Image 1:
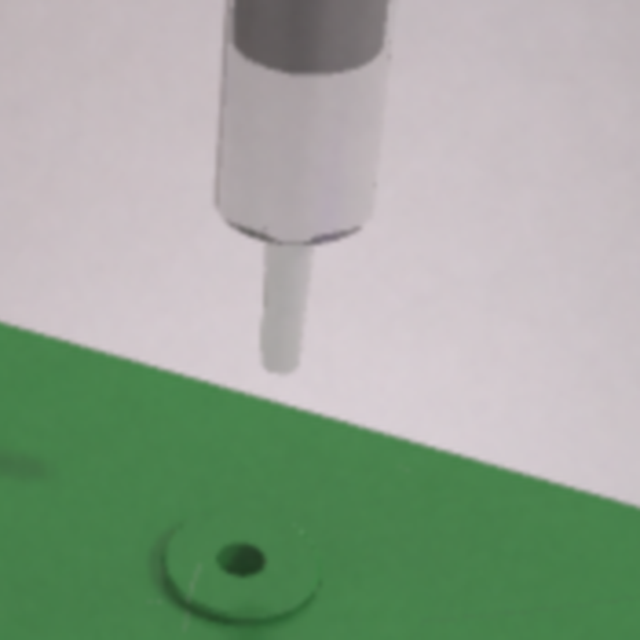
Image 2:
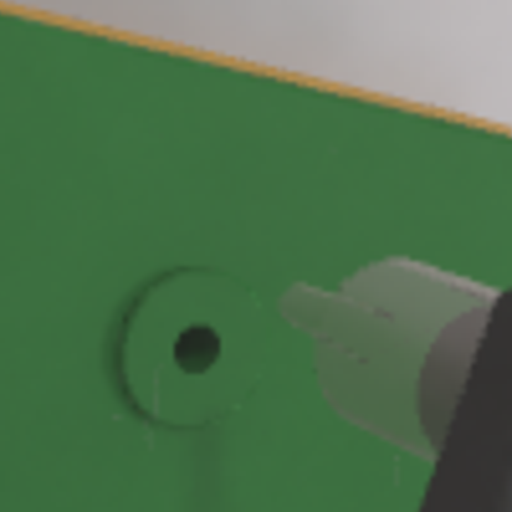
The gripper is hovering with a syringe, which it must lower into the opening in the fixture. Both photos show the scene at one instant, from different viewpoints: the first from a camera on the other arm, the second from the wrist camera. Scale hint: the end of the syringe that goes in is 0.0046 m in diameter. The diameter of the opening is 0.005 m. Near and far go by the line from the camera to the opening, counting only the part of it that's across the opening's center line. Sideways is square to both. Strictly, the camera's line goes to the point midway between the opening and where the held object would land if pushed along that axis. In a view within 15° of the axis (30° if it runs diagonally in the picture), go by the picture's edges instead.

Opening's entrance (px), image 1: (241, 559)
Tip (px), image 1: (279, 362)
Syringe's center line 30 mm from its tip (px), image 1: (303, 86)
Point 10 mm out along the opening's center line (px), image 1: (248, 484)
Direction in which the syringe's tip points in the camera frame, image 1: [0.02, 0.74, 0.67]
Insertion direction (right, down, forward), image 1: [0.01, 0.73, 0.69]
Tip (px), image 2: (297, 304)
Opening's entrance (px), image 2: (197, 349)
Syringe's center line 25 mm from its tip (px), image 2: (430, 361)
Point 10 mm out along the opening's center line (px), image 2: (240, 373)
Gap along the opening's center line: 19 mm
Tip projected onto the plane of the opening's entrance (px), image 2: (212, 264)
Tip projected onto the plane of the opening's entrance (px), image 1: (264, 506)
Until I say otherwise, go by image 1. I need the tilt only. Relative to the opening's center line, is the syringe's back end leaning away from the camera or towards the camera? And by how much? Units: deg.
Away, 1.5°
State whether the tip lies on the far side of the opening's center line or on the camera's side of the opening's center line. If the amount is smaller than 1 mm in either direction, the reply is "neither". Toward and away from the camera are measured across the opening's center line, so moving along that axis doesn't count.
Far side
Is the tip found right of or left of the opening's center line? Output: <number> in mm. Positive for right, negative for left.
2
